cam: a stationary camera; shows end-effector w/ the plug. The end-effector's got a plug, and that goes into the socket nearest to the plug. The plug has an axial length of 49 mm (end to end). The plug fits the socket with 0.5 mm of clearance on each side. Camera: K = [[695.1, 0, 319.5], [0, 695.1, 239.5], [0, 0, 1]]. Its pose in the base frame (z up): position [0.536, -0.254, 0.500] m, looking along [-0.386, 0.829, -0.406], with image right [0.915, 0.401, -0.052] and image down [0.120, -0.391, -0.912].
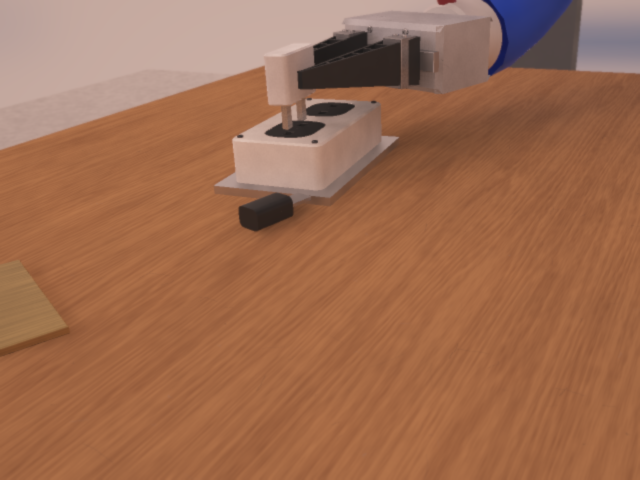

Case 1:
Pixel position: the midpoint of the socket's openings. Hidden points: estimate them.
x=295, y=128
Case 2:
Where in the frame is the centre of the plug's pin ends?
x=295, y=124
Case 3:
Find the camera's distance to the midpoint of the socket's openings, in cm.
47.5 cm
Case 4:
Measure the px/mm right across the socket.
1.5
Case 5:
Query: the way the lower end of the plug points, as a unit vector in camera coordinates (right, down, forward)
[0.06, 0.91, 0.40]
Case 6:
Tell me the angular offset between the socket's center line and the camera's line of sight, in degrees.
75.2
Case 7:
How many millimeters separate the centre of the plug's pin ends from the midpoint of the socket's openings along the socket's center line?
5.3 mm
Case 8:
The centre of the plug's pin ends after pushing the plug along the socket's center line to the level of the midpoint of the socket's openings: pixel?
x=295, y=132
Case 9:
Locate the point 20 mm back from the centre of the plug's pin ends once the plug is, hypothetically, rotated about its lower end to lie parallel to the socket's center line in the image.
x=293, y=94
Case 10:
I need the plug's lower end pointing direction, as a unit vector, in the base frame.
[0.01, 0.00, -1.00]
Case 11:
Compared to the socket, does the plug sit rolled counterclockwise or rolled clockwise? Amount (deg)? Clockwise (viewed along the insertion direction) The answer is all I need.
0.0°
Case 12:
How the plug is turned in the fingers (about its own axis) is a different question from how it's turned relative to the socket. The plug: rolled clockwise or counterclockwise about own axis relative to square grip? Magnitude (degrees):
23.4° counterclockwise
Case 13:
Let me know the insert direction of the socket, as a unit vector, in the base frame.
[0.00, 0.00, -1.00]
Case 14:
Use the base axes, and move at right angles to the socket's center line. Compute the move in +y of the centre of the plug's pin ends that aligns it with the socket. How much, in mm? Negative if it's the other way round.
+7.8
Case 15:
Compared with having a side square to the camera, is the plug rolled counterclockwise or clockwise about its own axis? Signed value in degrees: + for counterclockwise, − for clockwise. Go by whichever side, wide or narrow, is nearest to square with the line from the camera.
-26.7
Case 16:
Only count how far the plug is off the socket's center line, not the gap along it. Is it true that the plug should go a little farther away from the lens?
Yes
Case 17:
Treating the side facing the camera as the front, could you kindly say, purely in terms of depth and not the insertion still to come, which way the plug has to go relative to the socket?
Toward the back
